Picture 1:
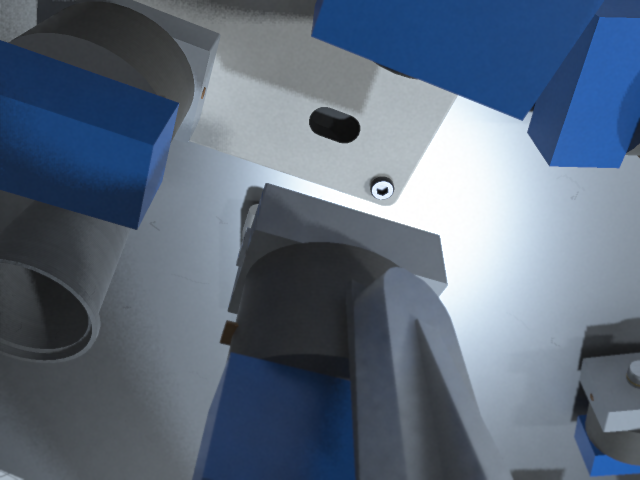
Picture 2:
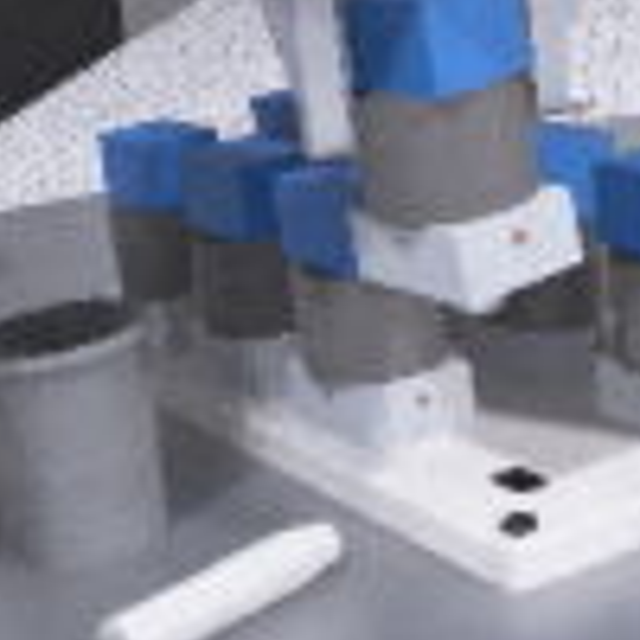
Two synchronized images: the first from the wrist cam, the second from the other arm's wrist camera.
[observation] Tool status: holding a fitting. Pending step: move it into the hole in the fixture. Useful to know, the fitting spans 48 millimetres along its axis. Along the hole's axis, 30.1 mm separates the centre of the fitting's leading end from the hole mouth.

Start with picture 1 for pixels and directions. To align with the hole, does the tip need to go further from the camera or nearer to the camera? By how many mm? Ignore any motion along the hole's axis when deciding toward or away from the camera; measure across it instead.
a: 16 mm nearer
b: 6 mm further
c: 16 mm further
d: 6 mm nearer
d
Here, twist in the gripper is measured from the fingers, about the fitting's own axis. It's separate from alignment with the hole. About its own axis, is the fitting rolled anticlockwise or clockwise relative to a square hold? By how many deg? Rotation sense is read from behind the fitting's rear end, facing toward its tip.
Anticlockwise, 19 degrees
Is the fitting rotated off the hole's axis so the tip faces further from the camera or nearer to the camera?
Nearer
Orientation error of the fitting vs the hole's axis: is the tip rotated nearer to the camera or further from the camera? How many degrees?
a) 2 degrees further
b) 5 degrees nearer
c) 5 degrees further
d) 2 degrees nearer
b
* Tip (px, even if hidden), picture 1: x=336, y=229
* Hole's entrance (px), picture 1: x=334, y=125
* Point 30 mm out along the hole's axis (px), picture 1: x=334, y=202
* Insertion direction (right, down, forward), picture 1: [0.02, -0.62, 0.79]
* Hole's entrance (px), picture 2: x=518, y=480
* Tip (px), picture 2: x=476, y=302
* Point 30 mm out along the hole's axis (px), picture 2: x=497, y=291
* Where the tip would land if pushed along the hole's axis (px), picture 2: x=499, y=494
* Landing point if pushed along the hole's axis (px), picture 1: x=336, y=148
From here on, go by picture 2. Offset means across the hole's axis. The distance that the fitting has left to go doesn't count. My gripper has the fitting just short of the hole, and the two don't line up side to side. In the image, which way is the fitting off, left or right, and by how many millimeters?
Left, 3 mm
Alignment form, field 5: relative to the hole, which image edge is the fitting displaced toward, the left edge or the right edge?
Left edge
